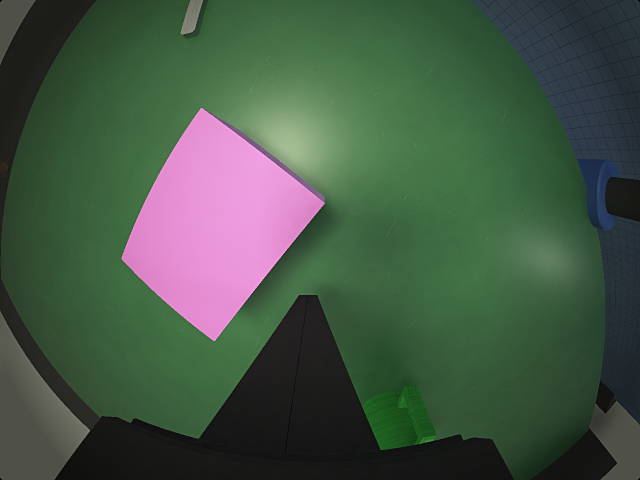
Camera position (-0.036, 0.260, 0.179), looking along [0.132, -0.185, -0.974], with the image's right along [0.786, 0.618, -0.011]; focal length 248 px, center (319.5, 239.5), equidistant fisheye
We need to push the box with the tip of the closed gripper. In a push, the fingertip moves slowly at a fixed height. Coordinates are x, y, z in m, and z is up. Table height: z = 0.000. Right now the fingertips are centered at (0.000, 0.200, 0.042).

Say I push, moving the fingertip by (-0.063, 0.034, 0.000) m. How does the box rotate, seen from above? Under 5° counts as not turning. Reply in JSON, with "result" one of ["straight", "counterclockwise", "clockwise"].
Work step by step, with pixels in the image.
The push goes from (308, 298) to (256, 189).
In the image, it goes mostly up.
The center of mass is at (221, 225). Projected to the push's height, it's at (214, 228).
The push's line passes right of the center of mass.
Pushing up, right of the center of mass, turns it counterclockwise.
Answer: {"result": "counterclockwise"}

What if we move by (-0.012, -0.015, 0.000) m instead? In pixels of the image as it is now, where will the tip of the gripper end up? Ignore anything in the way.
(278, 304)

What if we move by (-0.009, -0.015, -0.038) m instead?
(290, 284)

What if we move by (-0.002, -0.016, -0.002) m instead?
(290, 312)

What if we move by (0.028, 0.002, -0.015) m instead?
(344, 309)

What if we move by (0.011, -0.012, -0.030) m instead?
(312, 300)

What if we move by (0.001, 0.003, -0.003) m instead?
(312, 293)
